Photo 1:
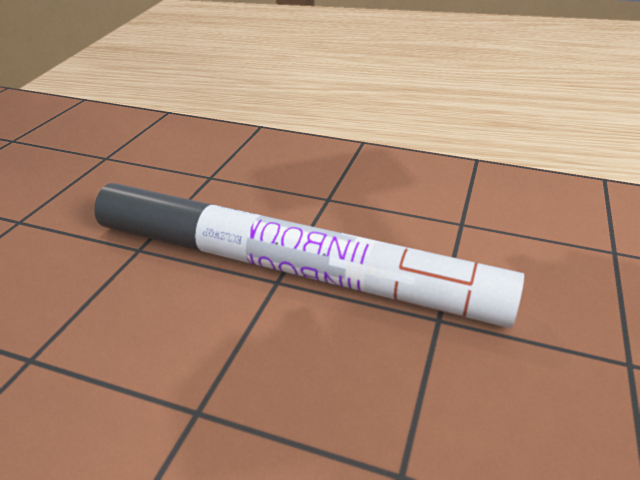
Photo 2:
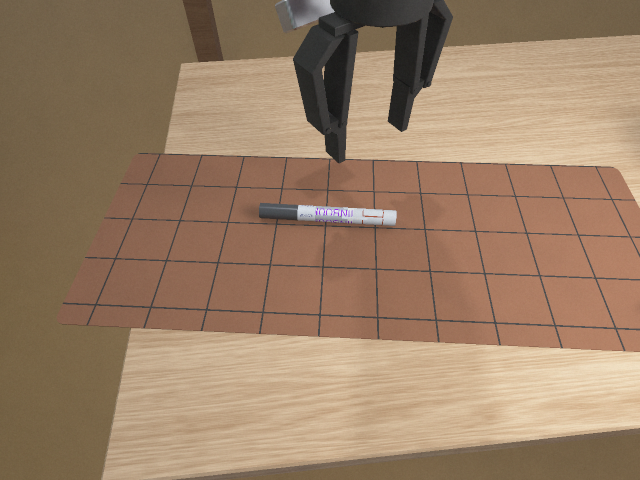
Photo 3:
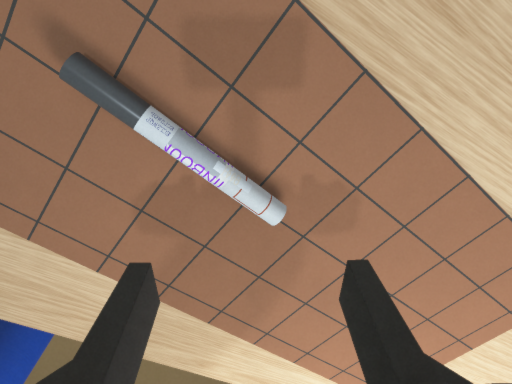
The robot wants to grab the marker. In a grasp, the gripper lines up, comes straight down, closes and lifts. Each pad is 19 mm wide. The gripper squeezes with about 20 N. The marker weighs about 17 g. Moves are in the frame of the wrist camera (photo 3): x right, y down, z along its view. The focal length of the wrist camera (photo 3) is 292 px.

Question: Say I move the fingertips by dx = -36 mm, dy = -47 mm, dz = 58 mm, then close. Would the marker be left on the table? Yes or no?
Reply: Yes
